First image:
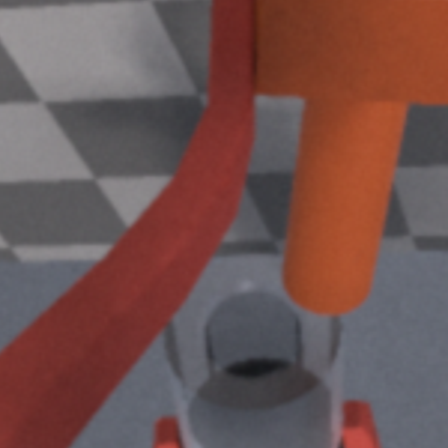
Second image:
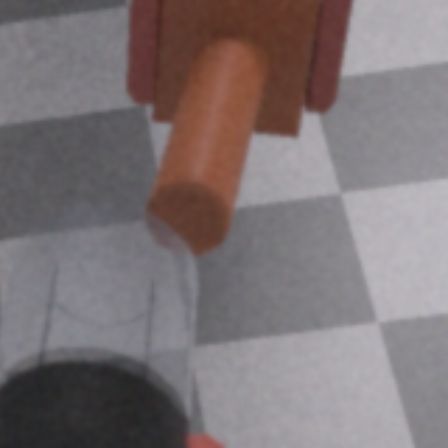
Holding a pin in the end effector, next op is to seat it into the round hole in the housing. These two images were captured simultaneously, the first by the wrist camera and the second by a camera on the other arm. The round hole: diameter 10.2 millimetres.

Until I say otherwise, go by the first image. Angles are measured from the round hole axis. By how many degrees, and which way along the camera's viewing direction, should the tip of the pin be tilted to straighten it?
3° away from the camera
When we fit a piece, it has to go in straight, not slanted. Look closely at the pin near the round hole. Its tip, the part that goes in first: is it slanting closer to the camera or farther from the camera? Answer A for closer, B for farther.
A
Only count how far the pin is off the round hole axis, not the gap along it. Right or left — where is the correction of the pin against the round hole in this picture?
Left
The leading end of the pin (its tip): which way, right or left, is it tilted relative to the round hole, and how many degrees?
Left, 7°
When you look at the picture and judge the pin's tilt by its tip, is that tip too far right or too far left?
The tip is too far left.
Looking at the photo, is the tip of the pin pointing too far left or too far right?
It's pointing too far left.
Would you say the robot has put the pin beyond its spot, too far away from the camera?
No
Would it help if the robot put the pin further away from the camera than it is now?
Yes
